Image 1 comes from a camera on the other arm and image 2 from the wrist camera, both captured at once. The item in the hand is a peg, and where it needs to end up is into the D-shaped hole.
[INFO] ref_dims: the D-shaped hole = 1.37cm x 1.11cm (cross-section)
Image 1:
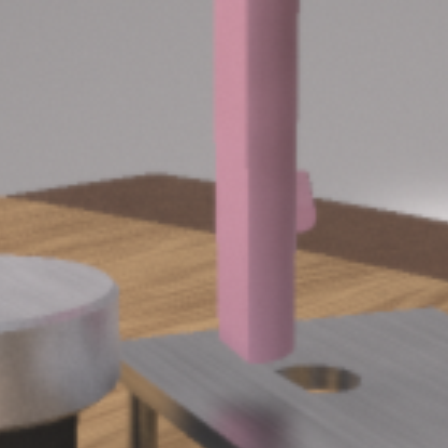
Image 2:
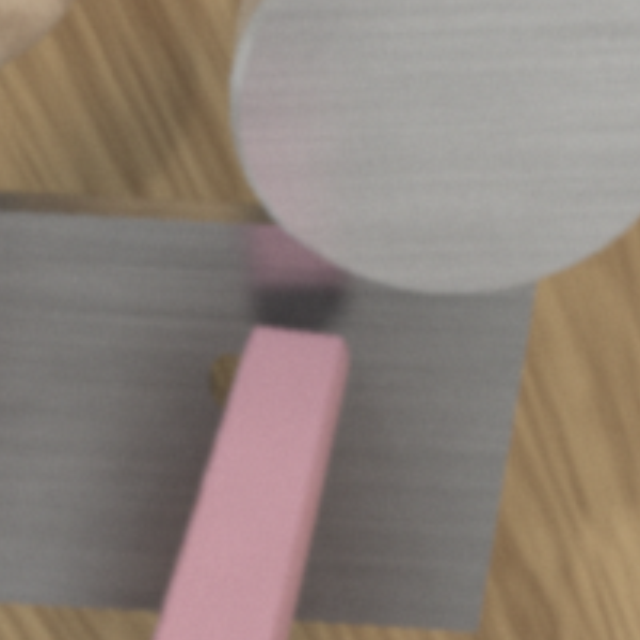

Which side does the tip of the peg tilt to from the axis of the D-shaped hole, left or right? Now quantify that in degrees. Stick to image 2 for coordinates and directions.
right, 7°
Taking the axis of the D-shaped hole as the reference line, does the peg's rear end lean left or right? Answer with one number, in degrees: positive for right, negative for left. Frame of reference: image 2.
-7
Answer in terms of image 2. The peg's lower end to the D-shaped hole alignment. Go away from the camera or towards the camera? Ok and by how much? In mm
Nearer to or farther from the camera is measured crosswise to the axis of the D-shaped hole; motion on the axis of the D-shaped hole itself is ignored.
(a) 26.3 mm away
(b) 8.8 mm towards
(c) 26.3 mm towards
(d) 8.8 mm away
d
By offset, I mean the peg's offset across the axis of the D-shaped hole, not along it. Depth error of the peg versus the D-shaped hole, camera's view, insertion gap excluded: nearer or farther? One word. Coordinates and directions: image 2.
nearer
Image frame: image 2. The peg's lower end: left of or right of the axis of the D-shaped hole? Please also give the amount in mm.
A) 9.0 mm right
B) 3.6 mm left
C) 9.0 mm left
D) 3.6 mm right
D
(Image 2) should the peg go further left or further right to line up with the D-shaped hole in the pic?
further left
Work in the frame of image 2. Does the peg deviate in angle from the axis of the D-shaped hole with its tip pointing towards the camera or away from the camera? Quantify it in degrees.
away, 6°
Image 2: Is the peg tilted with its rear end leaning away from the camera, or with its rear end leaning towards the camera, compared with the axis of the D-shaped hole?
towards
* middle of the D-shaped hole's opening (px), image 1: (316, 378)
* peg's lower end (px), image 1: (254, 345)
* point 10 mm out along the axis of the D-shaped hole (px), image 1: (319, 313)
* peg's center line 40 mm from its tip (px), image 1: (253, 78)
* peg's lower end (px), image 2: (297, 357)
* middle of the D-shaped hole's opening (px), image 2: (264, 383)
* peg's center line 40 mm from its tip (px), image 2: (234, 590)
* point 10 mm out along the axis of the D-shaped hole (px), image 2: (260, 440)
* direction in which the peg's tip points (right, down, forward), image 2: [0.20, -0.55, 0.81]
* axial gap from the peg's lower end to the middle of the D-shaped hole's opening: 5.1 mm
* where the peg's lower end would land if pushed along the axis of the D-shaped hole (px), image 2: (298, 328)
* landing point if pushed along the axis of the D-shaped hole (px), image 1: (253, 378)
